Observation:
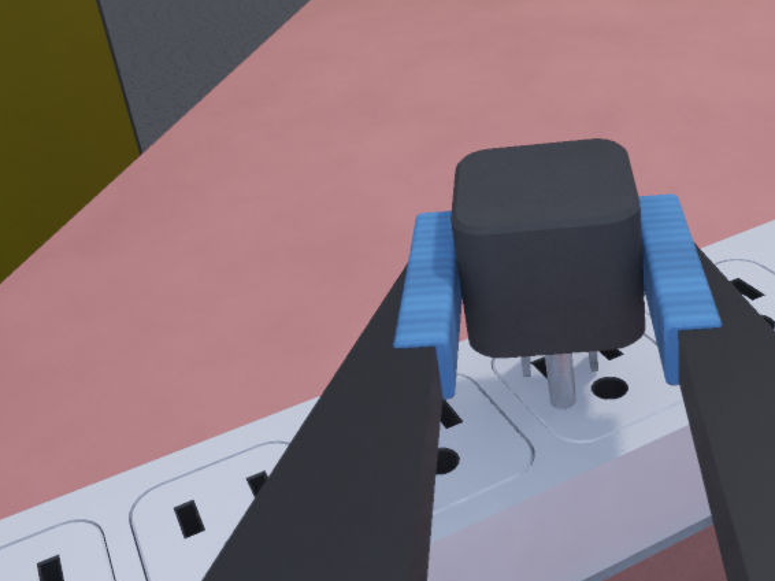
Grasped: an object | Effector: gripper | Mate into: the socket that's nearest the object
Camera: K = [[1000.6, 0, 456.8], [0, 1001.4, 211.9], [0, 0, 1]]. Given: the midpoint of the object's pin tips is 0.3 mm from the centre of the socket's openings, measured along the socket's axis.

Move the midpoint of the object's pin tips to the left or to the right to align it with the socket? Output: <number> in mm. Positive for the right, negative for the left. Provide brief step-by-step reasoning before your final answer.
Tip at x=561, y=382, socket at x=591, y=371
Gap along the axis ≈ 0.3 mm
Pushed straight in, it lands at x=561, y=383
Its miss has a component of 30.9 px to the left
Scale that way ≈ 5.35 px/mm
Offset = 30.9 / 5.35 = 5.8 mm
So: +5.8
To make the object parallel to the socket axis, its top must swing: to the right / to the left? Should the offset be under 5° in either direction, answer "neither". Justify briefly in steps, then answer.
Tip at x=561, y=382
30 mm back along its center line: x=548, y=244
If it were straight, that would be at x=551, y=243
The difference has a component of 2.8 px to the left
At about 5.81 px/mm, that's 2.8 / 5.81 = 0.5 mm
Its top leans asin(0.5 / 30) = 1° that way, so its tip points to the right
So: neither
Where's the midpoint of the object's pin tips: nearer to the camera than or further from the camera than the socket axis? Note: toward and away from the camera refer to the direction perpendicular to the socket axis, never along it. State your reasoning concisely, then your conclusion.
Tip at x=561, y=382, socket at x=591, y=371
Gap along the axis ≈ 0.3 mm
Pushed straight in, it lands at x=561, y=383
Its miss has a component of 9.9 px nearer to the camera
Scale that way ≈ 3.31 px/mm
Offset = 9.9 / 3.31 = 3.0 mm
So: nearer
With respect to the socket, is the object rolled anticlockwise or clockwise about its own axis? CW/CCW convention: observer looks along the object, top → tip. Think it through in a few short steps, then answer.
Across its tip, its midline runs from x=523, y=384 to x=599, y=379
Matched to the socket, that would run from x=528, y=396 to x=593, y=368
So it's rolled about 29° clockwise
So: clockwise
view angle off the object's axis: 51°
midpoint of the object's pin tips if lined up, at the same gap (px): x=591, y=370
